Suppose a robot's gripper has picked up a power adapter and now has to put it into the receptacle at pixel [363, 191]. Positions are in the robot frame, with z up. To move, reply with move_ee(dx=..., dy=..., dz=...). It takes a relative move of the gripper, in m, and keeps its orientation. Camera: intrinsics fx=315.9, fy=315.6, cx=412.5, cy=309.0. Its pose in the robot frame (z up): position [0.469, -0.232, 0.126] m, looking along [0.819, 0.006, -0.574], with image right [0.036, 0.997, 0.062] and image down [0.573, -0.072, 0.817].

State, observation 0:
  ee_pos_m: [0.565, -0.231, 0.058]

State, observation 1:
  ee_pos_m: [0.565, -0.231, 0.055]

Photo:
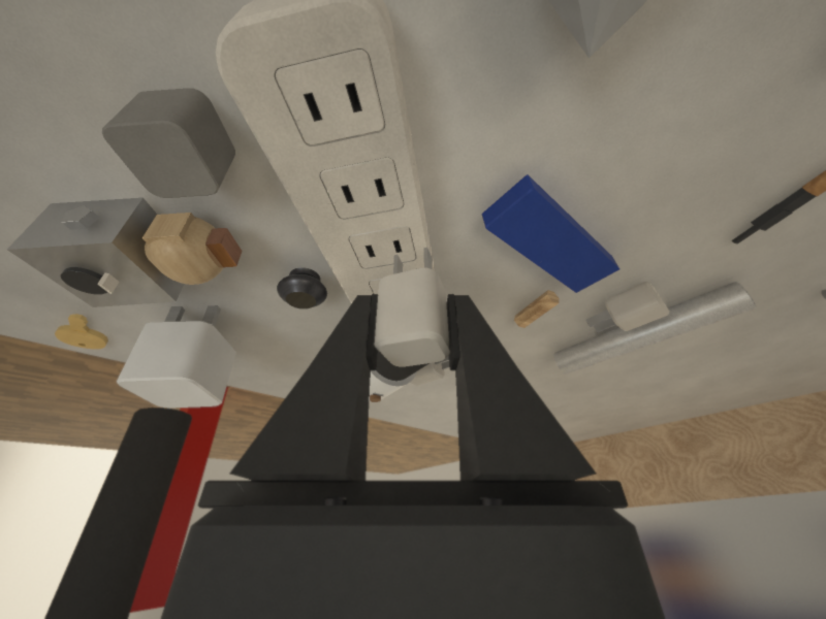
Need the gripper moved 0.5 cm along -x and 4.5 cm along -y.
move_ee(dx=-0.005, dy=-0.045, dz=0.000)
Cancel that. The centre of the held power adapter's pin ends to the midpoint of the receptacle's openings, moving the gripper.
move_ee(dx=-0.023, dy=-0.017, dz=-0.013)
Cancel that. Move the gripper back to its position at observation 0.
move_ee(dx=0.000, dy=0.000, dz=0.003)
